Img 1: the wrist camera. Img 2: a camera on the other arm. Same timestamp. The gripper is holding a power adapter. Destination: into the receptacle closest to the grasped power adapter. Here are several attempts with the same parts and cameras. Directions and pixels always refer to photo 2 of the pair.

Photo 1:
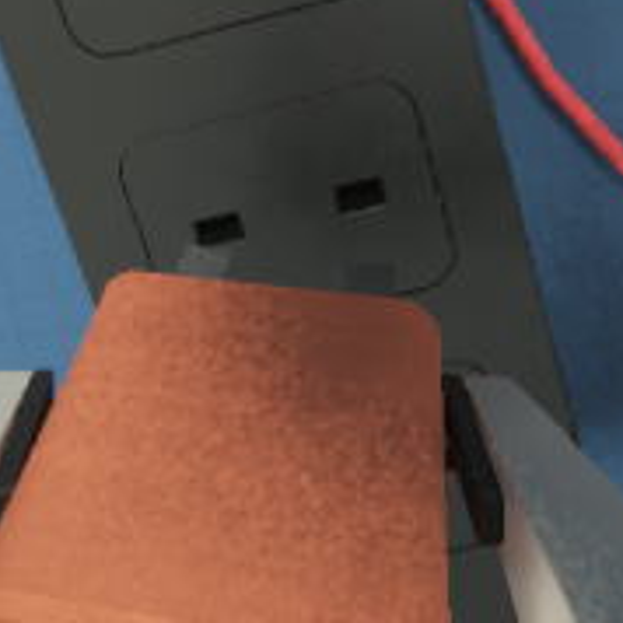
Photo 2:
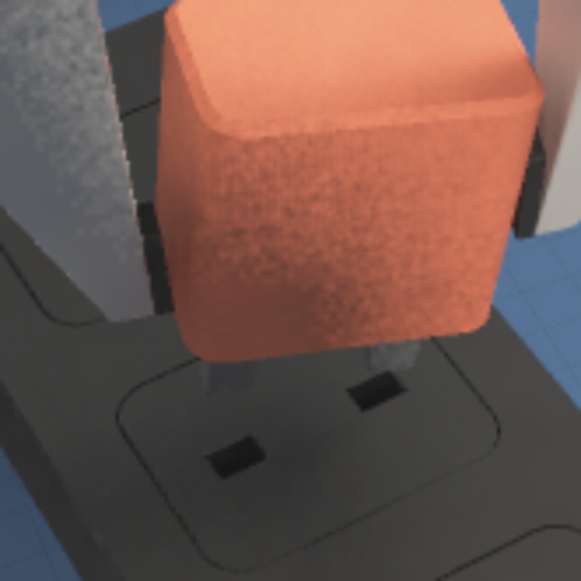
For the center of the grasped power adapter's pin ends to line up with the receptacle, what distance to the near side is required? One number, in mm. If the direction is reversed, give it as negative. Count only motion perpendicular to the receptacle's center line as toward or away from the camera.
-1.9
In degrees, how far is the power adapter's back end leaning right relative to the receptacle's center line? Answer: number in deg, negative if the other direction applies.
10
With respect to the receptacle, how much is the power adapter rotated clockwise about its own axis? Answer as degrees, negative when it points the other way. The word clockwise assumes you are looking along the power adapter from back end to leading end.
13
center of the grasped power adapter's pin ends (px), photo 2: x=307, y=372
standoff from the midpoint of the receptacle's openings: 12.6 mm

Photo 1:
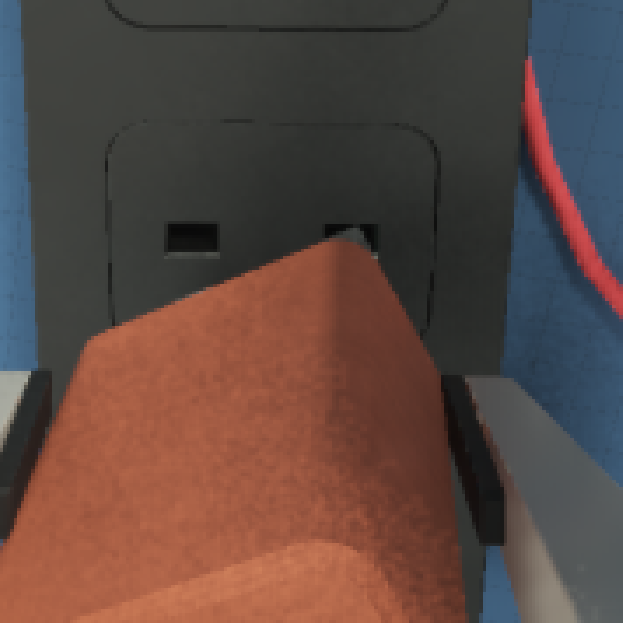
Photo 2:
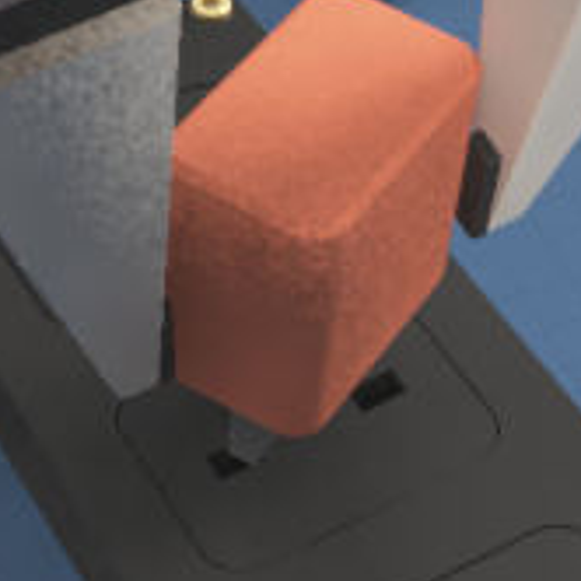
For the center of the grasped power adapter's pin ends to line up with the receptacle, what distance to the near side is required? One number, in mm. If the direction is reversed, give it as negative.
2.3
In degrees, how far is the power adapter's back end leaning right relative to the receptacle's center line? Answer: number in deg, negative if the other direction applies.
8
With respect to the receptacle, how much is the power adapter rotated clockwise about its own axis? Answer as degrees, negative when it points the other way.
-30
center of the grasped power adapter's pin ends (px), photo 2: x=296, y=394
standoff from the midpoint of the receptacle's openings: 3.2 mm
